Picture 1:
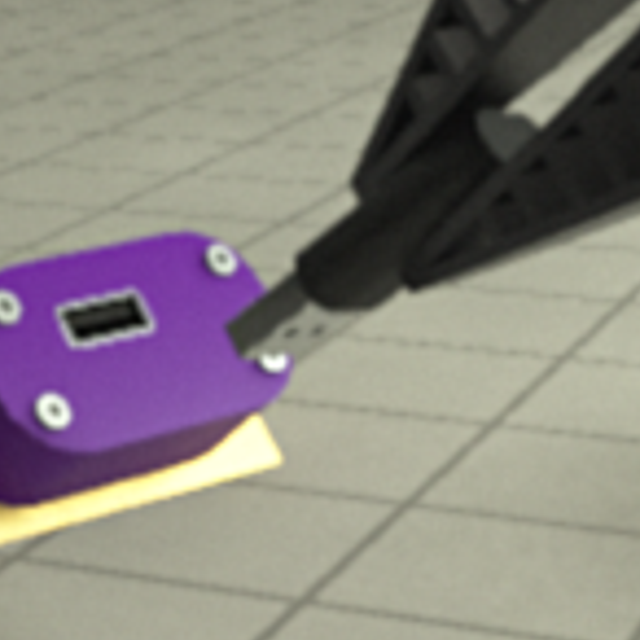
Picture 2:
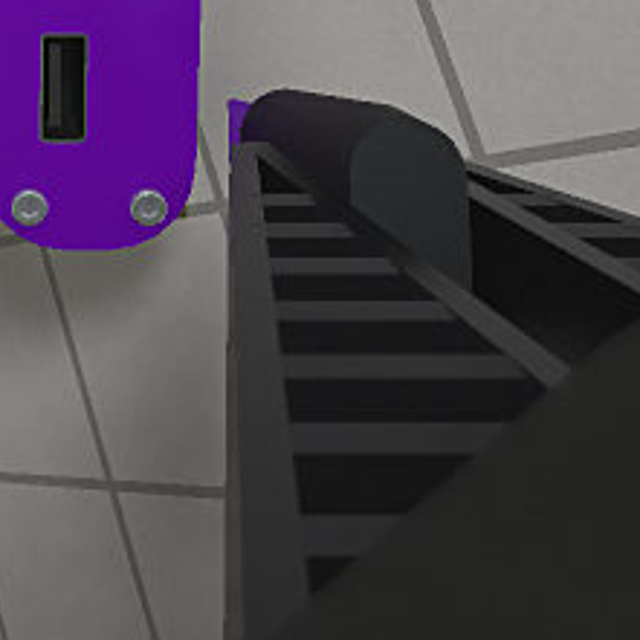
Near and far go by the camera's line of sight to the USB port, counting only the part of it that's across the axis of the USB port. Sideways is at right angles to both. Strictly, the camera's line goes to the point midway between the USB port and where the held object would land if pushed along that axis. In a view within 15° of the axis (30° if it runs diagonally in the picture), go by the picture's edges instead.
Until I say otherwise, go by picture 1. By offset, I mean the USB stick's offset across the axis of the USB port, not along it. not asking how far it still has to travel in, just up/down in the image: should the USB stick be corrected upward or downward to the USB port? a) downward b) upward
b
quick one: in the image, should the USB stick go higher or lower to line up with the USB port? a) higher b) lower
a
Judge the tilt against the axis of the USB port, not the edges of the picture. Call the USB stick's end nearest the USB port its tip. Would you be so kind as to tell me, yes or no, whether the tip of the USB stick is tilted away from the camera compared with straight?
No
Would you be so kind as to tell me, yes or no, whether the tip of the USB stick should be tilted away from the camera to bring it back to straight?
Yes
